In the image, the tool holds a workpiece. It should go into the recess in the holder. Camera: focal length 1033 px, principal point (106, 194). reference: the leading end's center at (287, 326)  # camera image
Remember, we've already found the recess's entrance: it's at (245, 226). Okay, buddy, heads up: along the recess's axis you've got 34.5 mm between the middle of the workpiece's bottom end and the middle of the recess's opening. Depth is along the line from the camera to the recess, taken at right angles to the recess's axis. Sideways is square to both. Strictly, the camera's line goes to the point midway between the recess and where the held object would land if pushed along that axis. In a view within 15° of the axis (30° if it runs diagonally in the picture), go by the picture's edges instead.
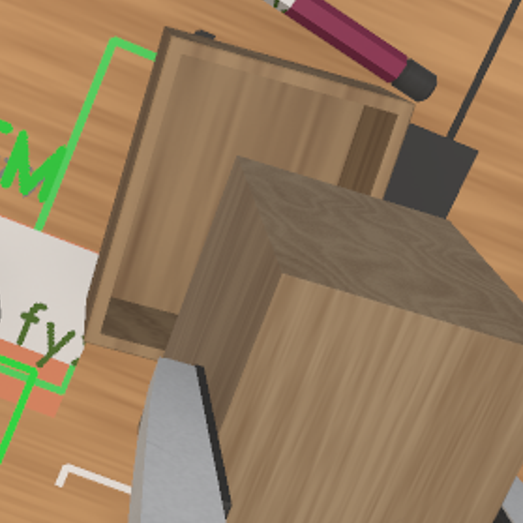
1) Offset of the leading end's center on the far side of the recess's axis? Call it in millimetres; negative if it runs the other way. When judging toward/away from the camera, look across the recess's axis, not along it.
9.9
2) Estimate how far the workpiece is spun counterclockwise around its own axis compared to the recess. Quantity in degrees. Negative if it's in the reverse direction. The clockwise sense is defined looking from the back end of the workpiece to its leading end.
-2
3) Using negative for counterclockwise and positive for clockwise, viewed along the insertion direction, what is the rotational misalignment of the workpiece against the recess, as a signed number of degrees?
+2°
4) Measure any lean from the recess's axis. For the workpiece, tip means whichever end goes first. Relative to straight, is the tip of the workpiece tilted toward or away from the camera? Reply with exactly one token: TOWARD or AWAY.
TOWARD
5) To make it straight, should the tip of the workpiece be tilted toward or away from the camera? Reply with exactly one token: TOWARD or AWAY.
AWAY
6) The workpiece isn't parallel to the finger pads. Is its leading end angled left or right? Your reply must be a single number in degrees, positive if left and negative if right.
0
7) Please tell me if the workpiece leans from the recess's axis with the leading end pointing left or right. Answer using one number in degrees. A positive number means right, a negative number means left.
3
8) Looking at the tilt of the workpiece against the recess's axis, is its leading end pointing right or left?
Right
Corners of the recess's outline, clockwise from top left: (181, 53), (398, 114), (304, 387), (99, 333)
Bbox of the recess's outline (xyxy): [99, 53, 398, 387]
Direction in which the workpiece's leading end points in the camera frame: [0.01, -0.31, 0.95]
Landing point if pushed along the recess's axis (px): (260, 269)
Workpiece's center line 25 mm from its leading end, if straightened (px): (314, 382)
